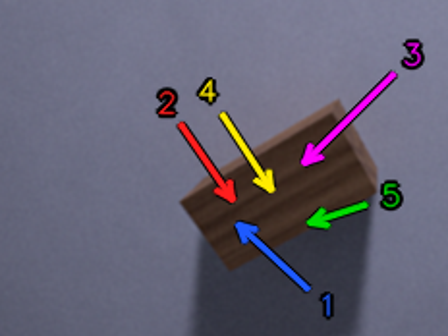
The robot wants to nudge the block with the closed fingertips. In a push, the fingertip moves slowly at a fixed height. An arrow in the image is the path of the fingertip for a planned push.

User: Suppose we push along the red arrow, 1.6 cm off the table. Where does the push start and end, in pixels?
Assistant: From [181, 125] to [232, 199]

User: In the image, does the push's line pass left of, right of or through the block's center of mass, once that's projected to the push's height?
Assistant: Left of it

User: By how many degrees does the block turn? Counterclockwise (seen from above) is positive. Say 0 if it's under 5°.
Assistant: 29
